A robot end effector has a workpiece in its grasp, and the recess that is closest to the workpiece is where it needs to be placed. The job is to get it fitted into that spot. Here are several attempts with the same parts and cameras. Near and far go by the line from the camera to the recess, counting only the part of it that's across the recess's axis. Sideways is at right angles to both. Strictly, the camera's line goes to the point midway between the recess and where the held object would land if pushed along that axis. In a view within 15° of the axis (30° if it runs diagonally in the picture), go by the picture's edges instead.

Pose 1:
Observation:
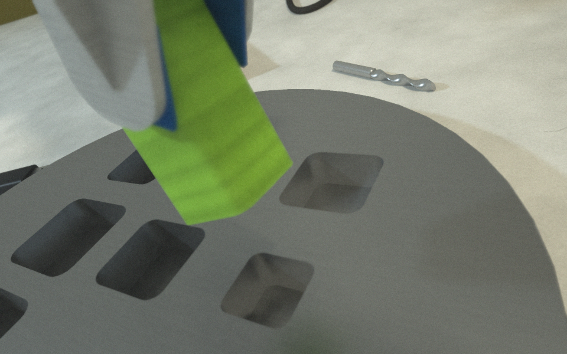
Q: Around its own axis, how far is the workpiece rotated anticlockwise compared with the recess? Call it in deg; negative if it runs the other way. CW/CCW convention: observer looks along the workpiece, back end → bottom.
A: 0
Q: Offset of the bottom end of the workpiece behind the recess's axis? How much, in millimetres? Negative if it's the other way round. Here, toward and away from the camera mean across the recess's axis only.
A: -4
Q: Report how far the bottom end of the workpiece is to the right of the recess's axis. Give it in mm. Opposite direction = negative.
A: 3
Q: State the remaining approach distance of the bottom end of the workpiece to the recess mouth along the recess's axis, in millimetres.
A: 34 mm

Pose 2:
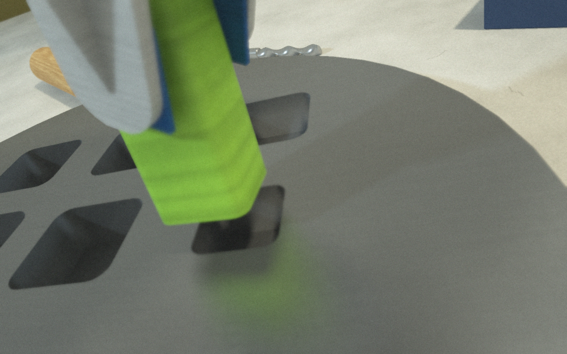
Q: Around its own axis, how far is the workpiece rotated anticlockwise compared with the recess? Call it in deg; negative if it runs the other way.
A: -4
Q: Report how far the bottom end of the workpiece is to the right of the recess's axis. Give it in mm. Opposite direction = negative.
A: -3
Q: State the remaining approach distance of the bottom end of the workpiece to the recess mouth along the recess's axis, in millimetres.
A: 8 mm

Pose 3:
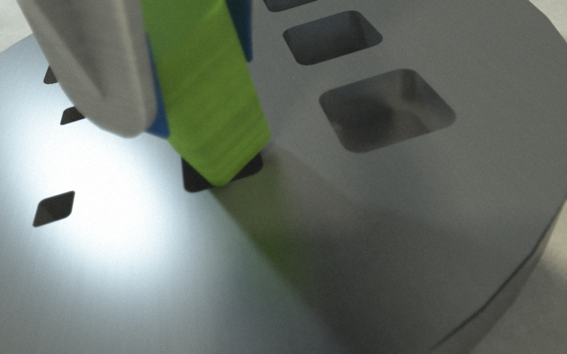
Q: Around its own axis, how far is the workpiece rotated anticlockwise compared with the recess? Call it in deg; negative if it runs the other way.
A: 29
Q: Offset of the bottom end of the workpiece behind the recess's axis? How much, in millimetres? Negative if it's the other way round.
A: 1
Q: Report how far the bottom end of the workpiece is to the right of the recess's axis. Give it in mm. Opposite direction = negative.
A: 2
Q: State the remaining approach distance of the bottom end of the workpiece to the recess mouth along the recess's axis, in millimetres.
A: 5 mm

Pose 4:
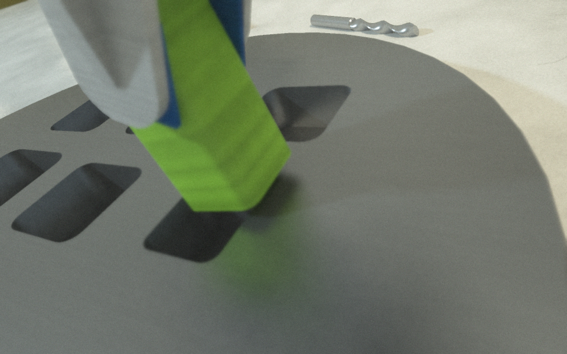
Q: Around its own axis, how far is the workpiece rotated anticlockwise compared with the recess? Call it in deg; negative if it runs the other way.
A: 0
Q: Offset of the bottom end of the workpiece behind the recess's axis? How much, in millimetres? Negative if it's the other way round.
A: 4
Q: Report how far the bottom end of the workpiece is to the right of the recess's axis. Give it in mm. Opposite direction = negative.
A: 12
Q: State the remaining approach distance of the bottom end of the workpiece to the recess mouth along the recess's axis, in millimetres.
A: 2 mm

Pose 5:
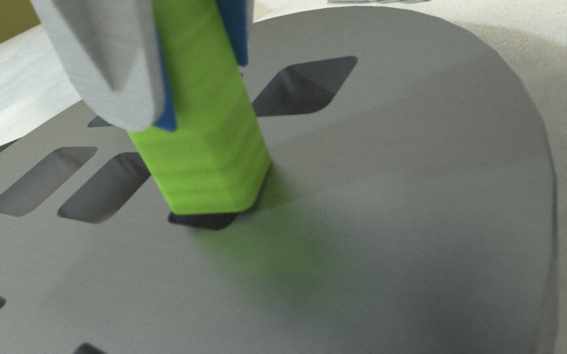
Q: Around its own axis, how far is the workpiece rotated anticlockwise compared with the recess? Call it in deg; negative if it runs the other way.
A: 17
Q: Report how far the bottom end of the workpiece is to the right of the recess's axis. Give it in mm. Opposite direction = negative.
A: 2
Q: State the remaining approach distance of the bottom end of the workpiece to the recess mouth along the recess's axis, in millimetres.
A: 2 mm

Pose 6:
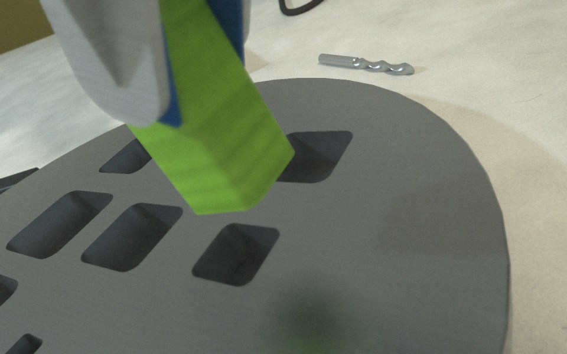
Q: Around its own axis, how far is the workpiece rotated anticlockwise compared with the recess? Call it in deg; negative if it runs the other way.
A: 0
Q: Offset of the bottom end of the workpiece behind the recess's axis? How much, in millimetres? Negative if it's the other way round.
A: -12
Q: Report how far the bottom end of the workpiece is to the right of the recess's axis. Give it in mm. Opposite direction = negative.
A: 10
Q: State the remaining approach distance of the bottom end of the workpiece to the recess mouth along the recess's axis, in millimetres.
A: 26 mm
